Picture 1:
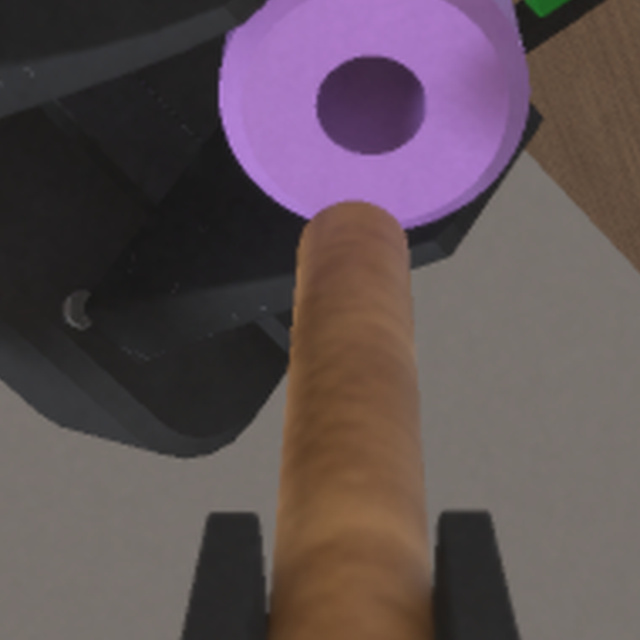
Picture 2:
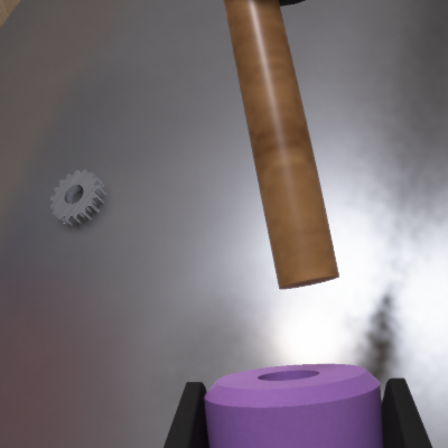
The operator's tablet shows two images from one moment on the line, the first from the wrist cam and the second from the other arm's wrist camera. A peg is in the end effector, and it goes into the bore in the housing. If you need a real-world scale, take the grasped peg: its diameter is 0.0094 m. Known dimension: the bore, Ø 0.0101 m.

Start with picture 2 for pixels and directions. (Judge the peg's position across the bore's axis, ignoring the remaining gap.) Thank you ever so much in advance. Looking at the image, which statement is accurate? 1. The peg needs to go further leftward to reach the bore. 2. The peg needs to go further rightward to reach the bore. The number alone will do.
1
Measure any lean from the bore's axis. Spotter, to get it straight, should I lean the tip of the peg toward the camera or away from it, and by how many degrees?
Away from the camera, 5°
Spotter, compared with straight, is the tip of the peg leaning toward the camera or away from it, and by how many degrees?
Toward the camera, 5°
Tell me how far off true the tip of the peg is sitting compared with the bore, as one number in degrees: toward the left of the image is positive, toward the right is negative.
-7°
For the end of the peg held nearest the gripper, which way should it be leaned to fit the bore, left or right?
right
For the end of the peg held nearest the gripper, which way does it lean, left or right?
left
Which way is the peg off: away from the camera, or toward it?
toward
